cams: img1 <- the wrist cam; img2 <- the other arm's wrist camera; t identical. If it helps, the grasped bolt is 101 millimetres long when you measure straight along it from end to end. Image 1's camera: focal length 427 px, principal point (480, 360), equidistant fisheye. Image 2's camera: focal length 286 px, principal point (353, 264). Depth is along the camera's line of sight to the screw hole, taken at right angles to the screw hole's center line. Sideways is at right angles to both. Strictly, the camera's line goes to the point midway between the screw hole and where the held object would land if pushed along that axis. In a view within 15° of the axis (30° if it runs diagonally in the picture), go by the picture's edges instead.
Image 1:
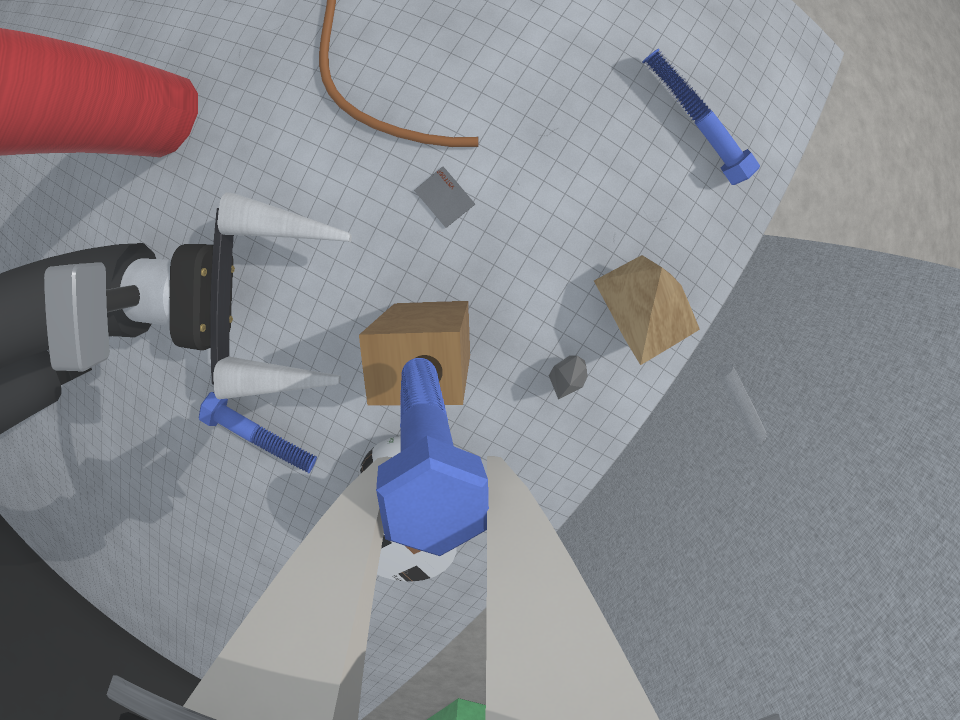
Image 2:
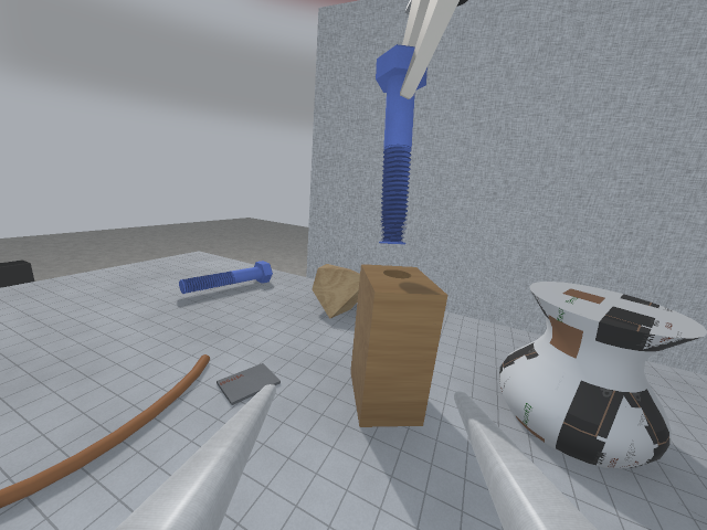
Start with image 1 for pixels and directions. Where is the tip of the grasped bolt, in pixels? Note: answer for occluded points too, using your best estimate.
(418, 374)
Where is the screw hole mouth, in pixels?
(425, 371)
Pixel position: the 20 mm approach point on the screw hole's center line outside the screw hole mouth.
(418, 386)
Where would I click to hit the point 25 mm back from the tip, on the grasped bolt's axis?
(421, 394)
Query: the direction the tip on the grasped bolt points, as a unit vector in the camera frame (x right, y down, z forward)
[-0.17, -0.28, 0.94]
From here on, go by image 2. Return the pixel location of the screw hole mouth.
(397, 273)
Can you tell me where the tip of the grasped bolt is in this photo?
(392, 243)
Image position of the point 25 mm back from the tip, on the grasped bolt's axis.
(394, 199)
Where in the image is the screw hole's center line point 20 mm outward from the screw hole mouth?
(401, 241)
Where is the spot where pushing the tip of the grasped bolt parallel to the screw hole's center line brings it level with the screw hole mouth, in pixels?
(388, 273)
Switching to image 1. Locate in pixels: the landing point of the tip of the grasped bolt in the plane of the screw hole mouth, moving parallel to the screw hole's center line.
(424, 361)
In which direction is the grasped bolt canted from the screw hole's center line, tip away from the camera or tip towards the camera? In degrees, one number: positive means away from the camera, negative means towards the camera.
6
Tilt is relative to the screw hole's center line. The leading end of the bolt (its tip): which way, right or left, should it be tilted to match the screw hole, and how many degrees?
Right, 9°
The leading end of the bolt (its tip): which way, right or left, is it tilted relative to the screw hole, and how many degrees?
Left, 9°
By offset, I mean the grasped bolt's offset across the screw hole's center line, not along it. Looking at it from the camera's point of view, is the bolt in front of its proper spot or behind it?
front
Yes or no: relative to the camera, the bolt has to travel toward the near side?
No
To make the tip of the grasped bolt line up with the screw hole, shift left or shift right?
Right
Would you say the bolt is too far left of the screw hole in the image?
Yes
